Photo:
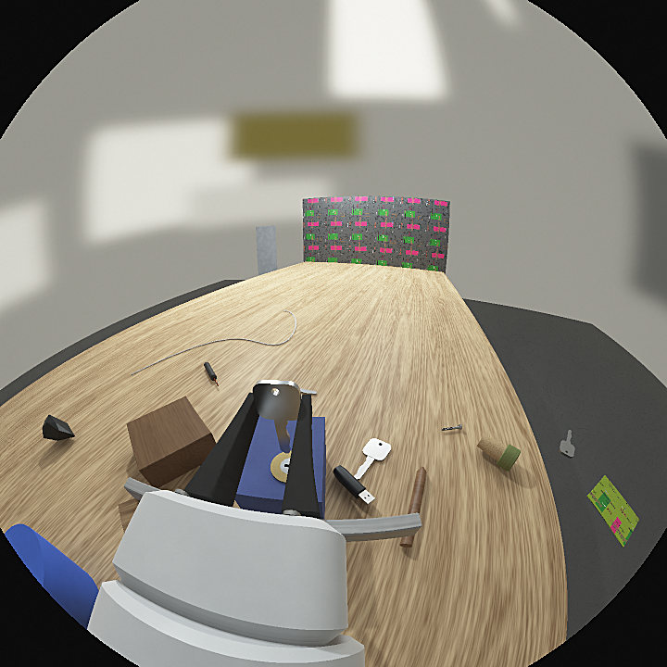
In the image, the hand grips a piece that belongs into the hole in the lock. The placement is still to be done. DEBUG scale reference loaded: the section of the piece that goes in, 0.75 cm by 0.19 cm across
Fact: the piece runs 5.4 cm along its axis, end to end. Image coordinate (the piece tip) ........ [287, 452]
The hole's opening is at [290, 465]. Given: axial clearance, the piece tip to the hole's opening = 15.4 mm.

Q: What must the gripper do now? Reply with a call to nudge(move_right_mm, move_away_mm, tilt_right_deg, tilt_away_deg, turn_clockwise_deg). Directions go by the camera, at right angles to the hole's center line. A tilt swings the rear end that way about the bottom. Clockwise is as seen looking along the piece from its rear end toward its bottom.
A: nudge(0.0, 0.1, 0, 0, 0)
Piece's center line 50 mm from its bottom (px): [275, 388]
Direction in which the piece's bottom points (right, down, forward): [0.00, 0.91, 0.40]
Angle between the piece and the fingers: 90 degrees
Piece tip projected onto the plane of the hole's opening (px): [290, 466]
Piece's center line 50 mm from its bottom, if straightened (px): [275, 388]
